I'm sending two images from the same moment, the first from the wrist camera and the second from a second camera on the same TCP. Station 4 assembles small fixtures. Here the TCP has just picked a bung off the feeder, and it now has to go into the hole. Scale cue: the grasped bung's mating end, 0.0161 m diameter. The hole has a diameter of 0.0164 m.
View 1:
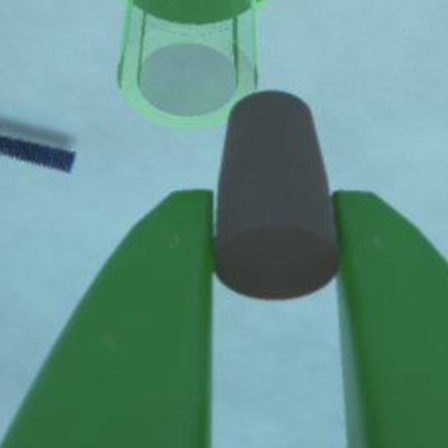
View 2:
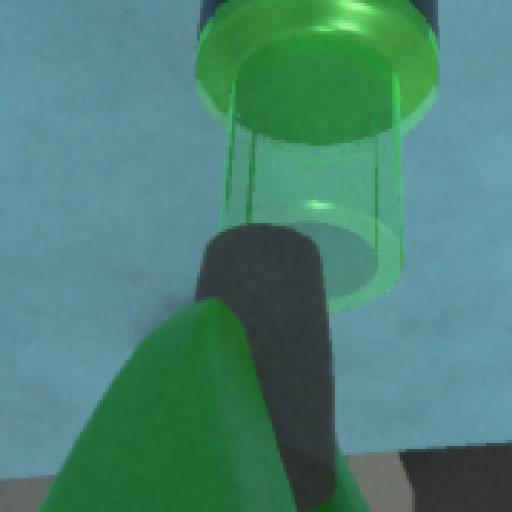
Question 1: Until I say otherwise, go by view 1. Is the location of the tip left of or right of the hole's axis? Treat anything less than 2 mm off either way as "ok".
right
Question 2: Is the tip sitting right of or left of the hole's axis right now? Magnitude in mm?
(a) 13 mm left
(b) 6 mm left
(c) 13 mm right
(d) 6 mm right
c
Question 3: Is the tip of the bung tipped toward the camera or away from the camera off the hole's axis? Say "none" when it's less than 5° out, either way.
none
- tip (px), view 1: [270, 120]
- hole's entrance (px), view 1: [187, 81]
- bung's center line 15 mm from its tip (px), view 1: [273, 195]
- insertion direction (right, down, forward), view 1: [0.01, -0.70, 0.71]
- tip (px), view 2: [262, 259]
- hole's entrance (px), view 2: [309, 263]
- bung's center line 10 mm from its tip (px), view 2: [258, 334]
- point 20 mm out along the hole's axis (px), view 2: [305, 405]
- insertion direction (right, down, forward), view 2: [0.09, -0.79, 0.60]
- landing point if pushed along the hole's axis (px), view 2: [266, 200]
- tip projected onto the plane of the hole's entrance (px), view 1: [268, 82]
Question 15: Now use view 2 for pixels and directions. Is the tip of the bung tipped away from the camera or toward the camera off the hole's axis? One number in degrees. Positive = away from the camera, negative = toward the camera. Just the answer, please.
-0.3
